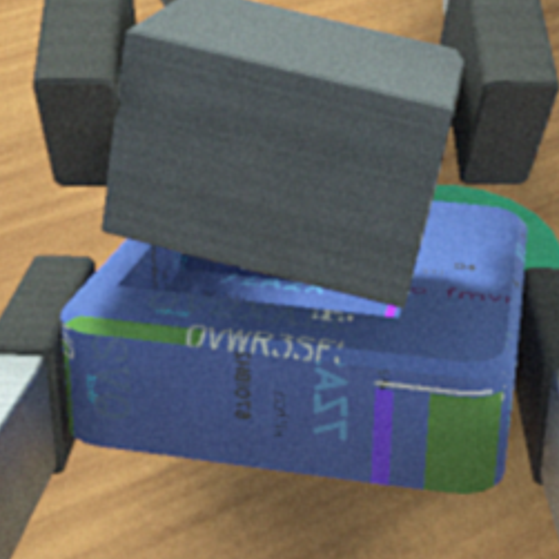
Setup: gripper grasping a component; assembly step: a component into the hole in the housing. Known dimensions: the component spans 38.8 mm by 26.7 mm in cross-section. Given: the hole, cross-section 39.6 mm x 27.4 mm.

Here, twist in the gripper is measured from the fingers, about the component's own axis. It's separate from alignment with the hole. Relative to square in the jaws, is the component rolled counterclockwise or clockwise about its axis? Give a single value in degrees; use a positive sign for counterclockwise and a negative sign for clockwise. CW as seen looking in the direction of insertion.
-15
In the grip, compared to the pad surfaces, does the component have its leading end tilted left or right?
left
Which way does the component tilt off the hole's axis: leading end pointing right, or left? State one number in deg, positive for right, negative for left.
-9
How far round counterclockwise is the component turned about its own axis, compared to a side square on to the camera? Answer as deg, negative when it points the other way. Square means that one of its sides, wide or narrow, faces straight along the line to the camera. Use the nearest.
-9
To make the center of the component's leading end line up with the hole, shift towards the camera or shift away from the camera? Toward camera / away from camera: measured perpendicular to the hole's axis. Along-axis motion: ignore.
away
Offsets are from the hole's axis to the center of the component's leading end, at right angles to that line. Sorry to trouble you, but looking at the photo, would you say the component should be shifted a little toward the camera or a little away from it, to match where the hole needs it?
away
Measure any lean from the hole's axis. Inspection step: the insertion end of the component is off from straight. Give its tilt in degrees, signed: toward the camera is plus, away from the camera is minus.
-2°
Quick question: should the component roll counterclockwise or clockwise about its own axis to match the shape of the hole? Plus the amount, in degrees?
clockwise, 1°
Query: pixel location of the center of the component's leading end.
(275, 230)
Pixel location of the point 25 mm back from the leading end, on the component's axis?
(308, 53)
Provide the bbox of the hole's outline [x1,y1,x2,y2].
[116, 211, 422, 317]
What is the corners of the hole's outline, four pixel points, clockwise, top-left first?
(179, 211), (422, 236), (398, 317), (116, 285)
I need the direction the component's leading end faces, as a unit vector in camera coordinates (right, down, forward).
[-0.20, 0.91, 0.36]
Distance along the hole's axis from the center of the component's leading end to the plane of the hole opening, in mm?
10.3 mm
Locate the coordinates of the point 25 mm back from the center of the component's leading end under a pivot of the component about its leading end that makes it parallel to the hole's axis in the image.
(276, 48)
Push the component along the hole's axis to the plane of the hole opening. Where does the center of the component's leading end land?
(274, 298)
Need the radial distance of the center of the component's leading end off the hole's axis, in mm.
12.6 mm
